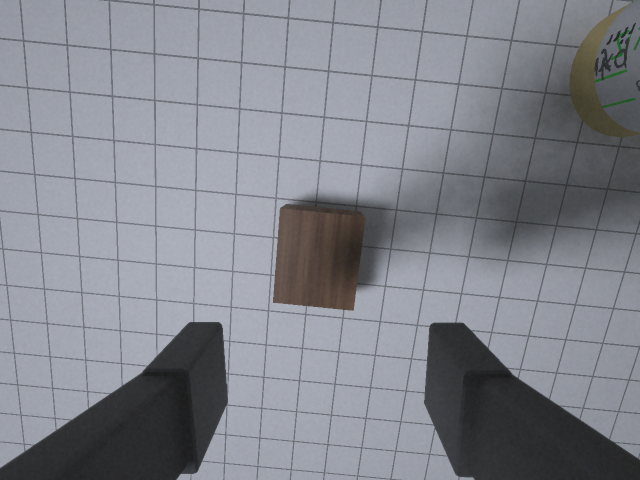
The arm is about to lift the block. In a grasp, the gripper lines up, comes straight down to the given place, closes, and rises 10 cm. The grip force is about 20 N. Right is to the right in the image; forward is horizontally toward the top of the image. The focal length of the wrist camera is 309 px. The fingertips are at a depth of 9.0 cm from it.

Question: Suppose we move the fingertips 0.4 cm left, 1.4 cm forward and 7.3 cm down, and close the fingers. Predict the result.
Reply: It's held firmly, and lifts cleanly.

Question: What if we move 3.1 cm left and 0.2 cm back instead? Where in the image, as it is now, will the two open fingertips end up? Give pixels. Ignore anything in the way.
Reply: (121, 367) and (319, 368)

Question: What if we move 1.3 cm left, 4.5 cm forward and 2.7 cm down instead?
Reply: (205, 200) and (371, 200)
